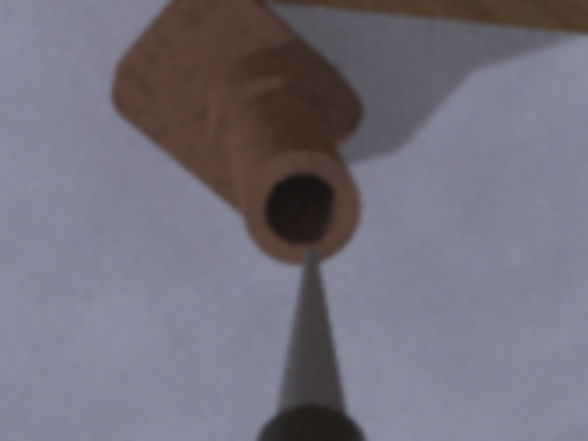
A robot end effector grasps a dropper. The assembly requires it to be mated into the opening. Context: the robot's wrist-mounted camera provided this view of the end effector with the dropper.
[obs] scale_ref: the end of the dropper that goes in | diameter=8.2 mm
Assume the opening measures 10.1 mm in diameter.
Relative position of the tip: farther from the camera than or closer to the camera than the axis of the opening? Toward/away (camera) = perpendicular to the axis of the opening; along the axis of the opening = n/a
Farther
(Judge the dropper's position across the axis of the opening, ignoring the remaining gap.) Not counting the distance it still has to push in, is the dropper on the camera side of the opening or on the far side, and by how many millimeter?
On the far side, 3 mm.
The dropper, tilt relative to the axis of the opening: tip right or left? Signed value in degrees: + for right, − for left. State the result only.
9
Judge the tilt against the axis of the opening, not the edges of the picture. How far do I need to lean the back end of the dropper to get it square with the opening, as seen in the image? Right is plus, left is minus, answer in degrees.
9°
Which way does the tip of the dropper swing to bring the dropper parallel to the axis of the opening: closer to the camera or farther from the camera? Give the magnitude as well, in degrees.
Farther, 7 deg
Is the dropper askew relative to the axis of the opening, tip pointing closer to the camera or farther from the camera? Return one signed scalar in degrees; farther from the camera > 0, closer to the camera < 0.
-7
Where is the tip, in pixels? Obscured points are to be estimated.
(311, 253)
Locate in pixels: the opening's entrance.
(302, 209)
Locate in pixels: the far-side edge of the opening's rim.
(315, 243)
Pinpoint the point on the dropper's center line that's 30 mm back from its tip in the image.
(311, 387)
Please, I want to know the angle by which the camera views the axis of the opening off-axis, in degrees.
18 deg
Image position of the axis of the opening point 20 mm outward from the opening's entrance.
(321, 258)
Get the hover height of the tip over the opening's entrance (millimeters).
8 mm
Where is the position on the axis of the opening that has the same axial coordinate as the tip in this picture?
(309, 227)
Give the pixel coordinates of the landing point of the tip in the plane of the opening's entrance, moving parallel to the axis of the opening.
(304, 234)
